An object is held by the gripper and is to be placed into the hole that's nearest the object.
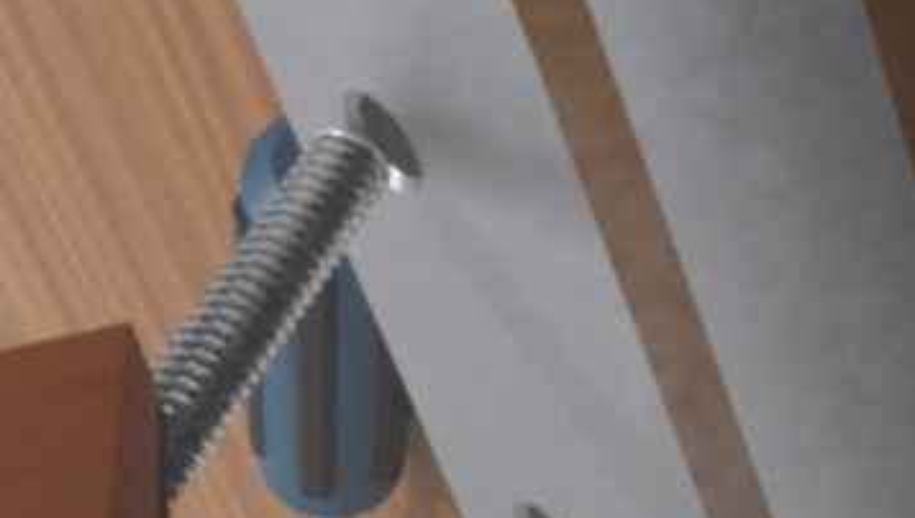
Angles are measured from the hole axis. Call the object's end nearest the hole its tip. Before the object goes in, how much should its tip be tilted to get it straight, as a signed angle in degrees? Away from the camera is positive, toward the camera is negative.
-8°
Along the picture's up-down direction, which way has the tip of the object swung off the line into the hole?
Upward
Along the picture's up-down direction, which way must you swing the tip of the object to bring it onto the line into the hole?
Downward
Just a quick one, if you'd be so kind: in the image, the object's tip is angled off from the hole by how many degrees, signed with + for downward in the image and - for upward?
-19°
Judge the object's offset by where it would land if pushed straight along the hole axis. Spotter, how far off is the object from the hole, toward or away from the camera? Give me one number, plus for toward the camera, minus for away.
+0.8 mm
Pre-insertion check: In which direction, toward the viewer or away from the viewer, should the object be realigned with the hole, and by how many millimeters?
Away from the viewer, 0.8 mm
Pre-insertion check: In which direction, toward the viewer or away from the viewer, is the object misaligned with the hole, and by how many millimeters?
Toward the viewer, 0.8 mm
